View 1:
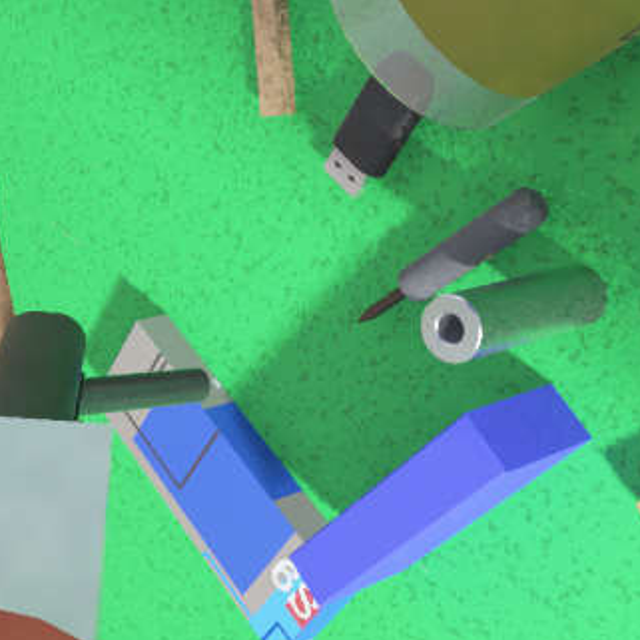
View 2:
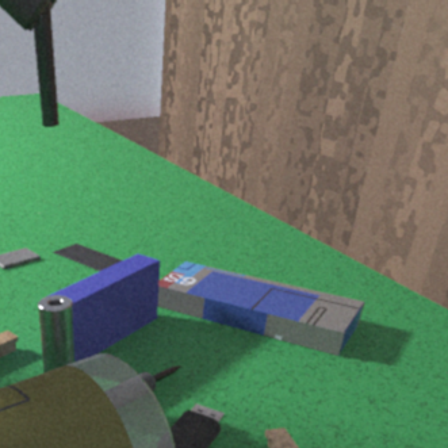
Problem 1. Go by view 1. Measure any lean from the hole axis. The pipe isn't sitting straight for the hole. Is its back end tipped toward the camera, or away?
Toward
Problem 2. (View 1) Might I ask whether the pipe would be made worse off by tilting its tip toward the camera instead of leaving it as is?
No
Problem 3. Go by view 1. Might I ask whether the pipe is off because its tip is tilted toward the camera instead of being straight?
No
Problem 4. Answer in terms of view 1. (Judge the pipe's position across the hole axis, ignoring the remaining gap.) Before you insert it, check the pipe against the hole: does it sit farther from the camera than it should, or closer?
Farther
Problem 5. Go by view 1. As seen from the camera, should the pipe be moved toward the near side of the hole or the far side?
near
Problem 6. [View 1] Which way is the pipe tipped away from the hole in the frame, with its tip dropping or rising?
dropping
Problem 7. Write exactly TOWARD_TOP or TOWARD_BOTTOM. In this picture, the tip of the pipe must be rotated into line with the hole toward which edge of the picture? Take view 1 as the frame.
TOWARD_TOP
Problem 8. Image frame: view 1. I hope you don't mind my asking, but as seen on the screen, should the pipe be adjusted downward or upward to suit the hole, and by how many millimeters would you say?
Downward, 2.0 mm
